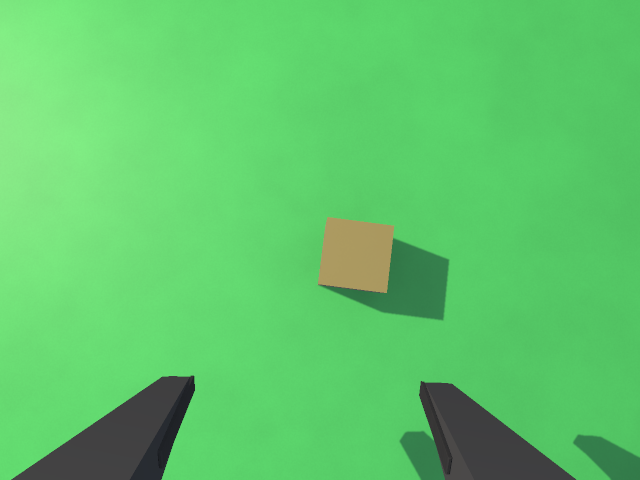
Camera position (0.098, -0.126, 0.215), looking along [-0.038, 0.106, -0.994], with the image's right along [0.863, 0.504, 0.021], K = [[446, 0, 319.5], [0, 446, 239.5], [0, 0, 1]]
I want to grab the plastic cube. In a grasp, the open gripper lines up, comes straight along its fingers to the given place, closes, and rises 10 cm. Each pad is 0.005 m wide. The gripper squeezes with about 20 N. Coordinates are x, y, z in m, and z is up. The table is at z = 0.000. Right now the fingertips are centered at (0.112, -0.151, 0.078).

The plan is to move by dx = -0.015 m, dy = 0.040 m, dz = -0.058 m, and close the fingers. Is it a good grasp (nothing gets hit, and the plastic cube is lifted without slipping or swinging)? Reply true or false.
true

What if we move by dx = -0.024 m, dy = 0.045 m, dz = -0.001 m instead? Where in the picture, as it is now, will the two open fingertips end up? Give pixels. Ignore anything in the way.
(205, 213) and (419, 219)

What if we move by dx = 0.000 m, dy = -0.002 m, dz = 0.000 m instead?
(191, 388) and (416, 394)

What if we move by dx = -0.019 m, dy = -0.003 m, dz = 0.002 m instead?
(131, 358) and (359, 364)
